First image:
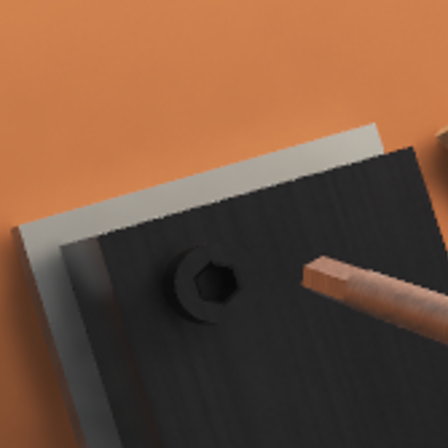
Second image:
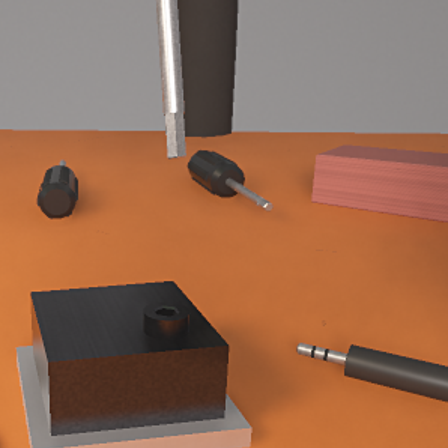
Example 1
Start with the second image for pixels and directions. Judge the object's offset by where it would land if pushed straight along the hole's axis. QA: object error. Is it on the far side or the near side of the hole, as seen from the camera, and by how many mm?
Far side, 1.1 mm
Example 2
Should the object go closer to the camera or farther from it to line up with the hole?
Closer
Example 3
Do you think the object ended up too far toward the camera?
No
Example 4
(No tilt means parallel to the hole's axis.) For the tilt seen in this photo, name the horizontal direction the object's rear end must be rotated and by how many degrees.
Right, 5°
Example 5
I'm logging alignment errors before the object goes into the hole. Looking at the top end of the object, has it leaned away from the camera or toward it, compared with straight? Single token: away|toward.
away
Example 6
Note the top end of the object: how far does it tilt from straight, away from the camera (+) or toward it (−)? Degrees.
13°
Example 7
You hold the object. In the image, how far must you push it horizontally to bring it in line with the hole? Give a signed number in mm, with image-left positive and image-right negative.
+1.4 mm
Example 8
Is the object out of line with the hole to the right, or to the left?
right
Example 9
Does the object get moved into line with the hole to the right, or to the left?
left
